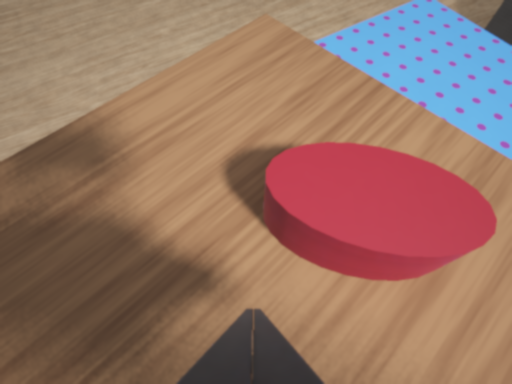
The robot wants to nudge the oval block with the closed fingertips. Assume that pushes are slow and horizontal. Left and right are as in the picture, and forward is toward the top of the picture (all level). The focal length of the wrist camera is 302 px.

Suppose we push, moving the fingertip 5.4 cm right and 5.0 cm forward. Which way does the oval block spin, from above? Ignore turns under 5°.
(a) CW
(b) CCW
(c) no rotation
c
